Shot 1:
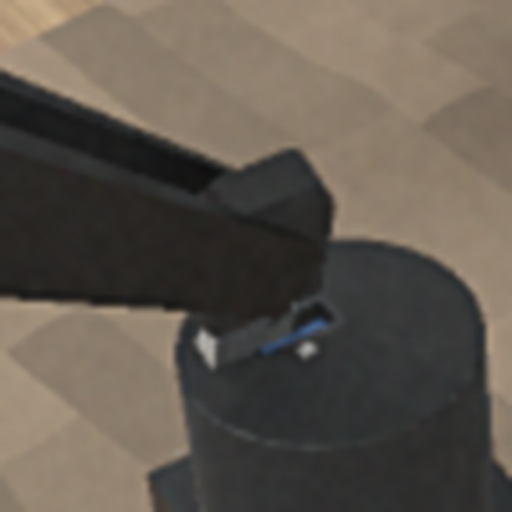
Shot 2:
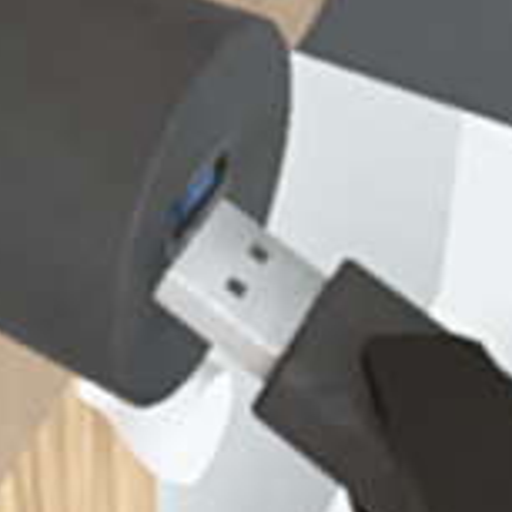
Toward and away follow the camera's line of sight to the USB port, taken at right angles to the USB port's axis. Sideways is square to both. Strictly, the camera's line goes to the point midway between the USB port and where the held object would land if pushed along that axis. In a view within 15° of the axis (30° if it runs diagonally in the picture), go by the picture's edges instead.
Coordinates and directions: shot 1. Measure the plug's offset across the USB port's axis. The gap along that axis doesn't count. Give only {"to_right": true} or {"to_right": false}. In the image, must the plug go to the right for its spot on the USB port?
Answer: {"to_right": true}
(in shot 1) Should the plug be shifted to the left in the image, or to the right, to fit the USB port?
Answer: It should be shifted to the right.
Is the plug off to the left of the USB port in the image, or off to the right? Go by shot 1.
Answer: It's off to the left.
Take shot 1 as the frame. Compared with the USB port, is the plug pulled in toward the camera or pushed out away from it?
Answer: Pulled in
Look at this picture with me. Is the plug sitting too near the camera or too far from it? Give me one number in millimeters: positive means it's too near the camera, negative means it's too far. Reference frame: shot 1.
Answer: +3.0 mm
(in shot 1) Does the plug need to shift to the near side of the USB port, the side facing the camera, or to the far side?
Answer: far
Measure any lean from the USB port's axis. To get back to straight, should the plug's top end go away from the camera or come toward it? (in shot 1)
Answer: Away
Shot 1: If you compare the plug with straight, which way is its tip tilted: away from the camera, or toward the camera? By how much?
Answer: Away from the camera, 18 degrees
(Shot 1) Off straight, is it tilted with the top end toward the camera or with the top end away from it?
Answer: Top toward
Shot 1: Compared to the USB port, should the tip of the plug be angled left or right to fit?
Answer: Right.
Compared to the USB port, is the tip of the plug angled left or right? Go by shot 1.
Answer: Left.
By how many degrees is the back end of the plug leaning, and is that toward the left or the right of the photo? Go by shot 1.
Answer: 8°, toward the right.
